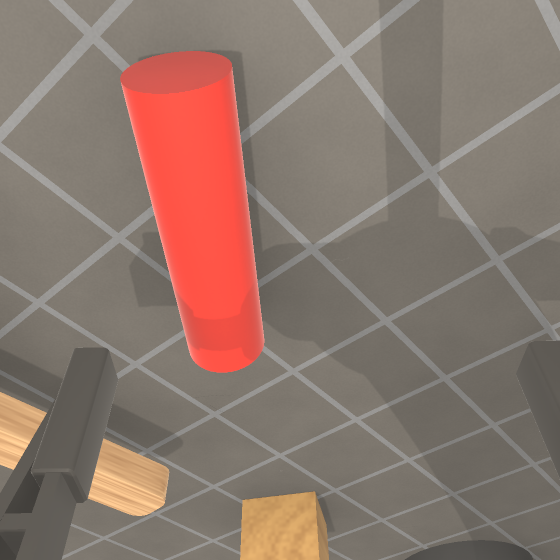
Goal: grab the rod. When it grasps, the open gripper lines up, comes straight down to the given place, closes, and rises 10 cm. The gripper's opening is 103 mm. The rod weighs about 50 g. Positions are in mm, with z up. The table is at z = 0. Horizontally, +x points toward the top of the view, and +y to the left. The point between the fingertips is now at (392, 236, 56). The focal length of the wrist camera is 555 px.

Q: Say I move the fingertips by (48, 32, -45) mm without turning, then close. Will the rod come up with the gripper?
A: Yes
